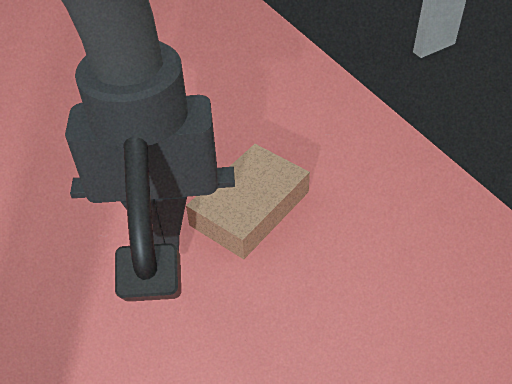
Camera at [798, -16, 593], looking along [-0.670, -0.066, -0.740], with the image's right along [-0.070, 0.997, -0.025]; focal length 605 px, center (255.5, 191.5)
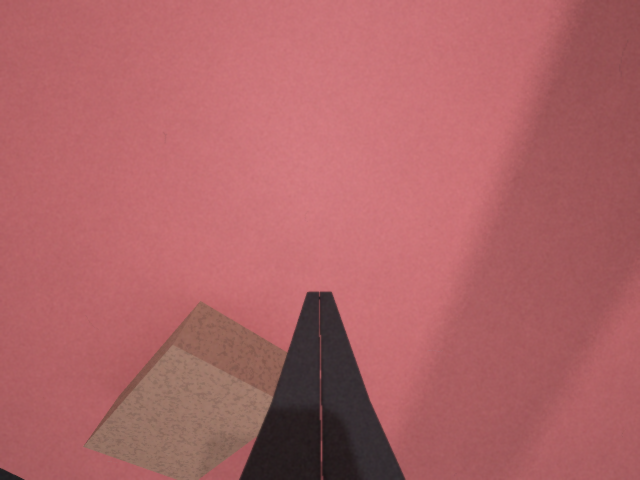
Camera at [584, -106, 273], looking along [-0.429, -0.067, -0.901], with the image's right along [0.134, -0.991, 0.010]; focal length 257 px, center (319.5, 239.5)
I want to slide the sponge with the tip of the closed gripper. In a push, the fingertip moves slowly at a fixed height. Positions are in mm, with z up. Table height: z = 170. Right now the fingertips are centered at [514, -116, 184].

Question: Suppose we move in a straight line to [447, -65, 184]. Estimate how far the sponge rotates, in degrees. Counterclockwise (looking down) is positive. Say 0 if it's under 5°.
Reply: 0

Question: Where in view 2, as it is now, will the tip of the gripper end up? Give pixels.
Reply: [208, 388]

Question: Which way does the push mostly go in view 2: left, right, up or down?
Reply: left

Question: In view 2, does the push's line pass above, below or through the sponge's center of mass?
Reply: Through it

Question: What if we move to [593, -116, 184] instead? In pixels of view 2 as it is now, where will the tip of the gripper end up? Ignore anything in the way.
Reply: [354, 88]

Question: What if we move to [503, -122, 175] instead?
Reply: [328, 304]
